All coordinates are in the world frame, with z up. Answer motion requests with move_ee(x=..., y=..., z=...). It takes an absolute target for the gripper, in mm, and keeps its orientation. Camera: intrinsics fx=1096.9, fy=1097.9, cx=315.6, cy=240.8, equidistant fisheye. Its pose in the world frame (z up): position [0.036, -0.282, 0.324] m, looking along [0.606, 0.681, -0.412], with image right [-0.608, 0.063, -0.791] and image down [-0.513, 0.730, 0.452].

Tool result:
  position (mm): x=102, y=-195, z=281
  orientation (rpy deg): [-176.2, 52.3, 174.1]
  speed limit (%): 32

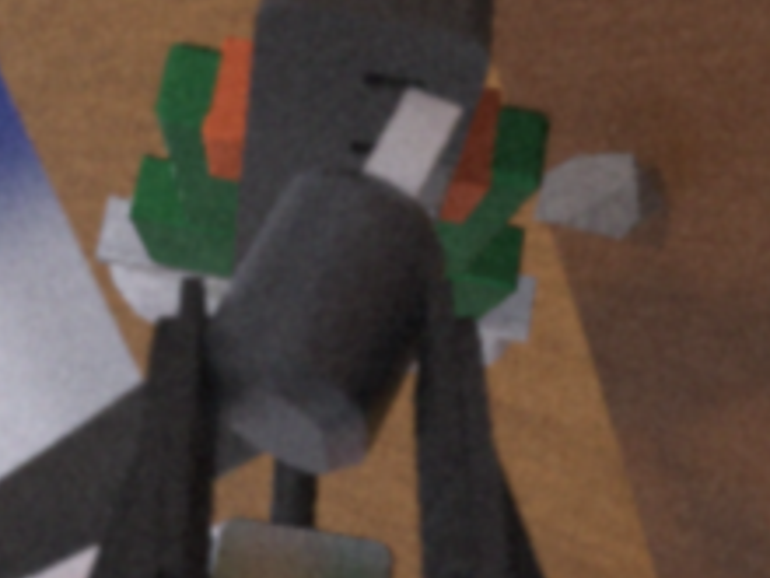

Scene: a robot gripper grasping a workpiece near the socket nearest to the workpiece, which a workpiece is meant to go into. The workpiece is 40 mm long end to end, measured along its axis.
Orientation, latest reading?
[-176.2, 52.3, 174.1]
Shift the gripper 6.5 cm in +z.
move_ee(x=102, y=-195, z=346)
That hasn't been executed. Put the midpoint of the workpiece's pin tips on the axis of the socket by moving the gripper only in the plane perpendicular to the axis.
move_ee(x=106, y=-194, z=285)
